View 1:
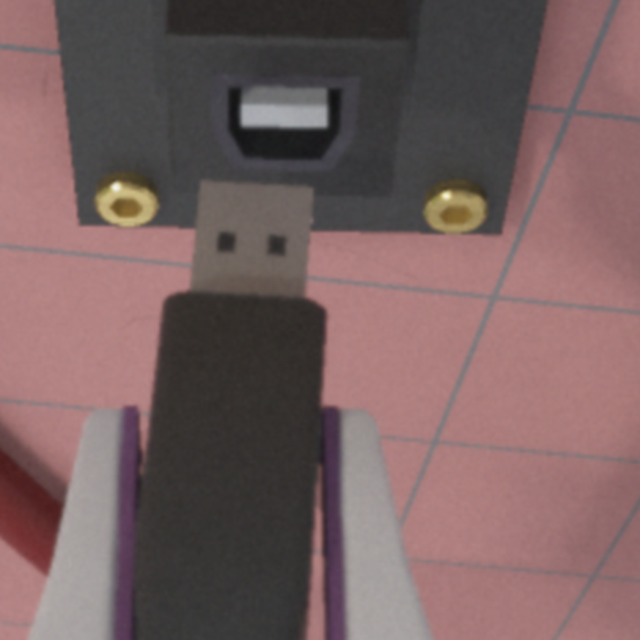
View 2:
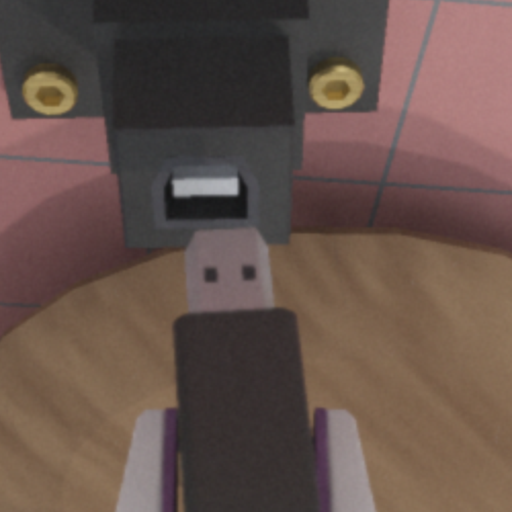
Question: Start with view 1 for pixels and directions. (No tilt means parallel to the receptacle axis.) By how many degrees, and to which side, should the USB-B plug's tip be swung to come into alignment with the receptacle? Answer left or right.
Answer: 3 degrees, left
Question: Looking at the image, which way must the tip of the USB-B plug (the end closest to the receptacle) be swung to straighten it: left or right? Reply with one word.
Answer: left
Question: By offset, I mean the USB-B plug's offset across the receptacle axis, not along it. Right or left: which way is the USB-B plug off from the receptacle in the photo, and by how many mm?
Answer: Left, 1.9 mm
